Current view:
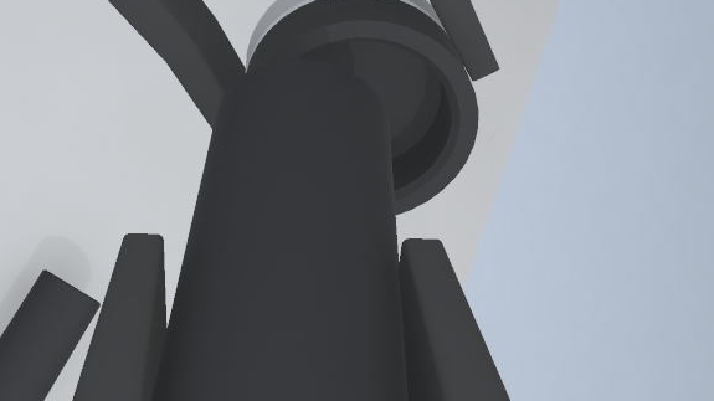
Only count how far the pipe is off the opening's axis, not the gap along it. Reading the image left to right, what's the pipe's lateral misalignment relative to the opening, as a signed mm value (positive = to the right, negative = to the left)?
-9.7 mm
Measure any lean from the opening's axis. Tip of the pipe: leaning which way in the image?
Right
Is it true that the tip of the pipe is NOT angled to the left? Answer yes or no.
yes
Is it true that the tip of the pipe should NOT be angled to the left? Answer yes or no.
no
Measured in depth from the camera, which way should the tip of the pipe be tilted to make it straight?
Away from the camera
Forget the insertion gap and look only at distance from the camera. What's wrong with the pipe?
Too close to the camera.
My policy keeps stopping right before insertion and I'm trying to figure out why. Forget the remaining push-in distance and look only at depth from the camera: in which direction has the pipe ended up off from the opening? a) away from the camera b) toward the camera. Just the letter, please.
b
